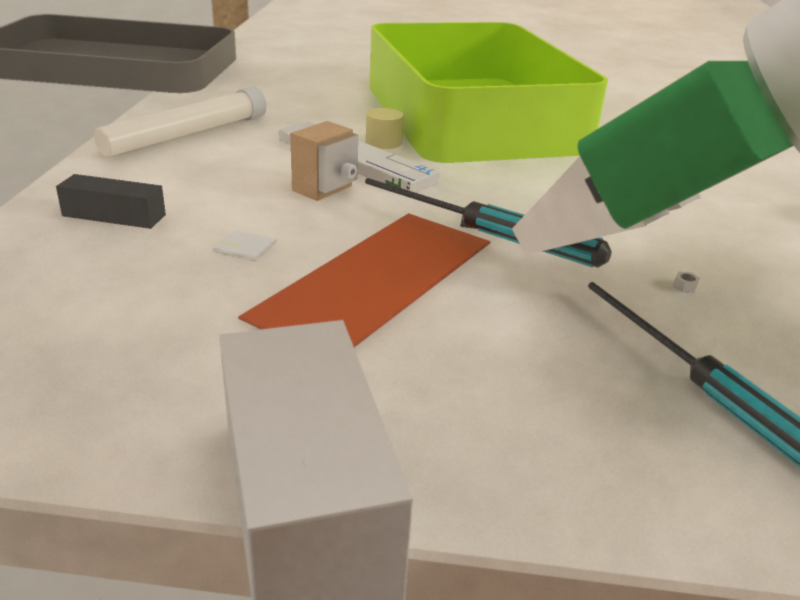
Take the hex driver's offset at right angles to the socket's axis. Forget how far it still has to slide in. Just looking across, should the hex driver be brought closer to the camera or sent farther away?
farther away
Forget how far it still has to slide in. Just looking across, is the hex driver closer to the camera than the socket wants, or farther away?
closer
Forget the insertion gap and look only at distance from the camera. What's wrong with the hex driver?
Too close to the camera.
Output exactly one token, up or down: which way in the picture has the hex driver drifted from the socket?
down
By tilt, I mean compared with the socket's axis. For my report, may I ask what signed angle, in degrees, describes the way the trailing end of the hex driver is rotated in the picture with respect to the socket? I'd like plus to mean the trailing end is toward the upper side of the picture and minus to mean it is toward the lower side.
+3°
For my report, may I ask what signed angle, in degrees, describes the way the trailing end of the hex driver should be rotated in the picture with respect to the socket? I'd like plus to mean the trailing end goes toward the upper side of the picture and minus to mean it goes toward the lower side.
-3°
